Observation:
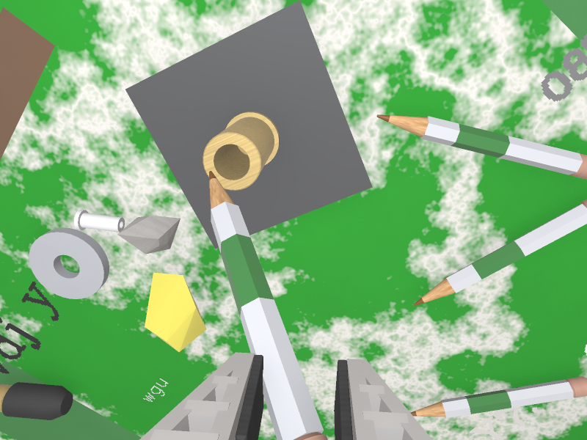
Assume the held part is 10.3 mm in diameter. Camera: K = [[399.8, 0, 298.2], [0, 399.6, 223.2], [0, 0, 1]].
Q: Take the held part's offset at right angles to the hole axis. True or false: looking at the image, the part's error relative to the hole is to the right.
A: False
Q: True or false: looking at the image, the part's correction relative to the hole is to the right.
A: True
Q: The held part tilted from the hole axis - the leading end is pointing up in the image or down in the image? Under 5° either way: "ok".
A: Up
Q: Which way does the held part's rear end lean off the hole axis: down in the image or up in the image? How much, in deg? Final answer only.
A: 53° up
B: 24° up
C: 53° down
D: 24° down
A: D
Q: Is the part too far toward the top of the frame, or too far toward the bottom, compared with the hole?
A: Too far toward the bottom
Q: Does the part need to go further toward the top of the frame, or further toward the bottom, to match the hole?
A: Further toward the top
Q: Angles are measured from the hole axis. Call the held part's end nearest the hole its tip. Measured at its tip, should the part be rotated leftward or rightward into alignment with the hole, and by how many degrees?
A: Rightward, 23°
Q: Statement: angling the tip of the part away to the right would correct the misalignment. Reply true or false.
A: true
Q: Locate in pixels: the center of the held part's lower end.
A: (210, 171)
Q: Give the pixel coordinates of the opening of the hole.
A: (231, 162)
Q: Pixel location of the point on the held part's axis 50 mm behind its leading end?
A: (247, 280)
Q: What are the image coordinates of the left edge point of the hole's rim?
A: (213, 162)
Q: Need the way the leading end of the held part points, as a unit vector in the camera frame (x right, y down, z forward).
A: [-0.35, -0.69, 0.63]
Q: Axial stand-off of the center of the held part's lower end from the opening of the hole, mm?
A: 1.4 mm
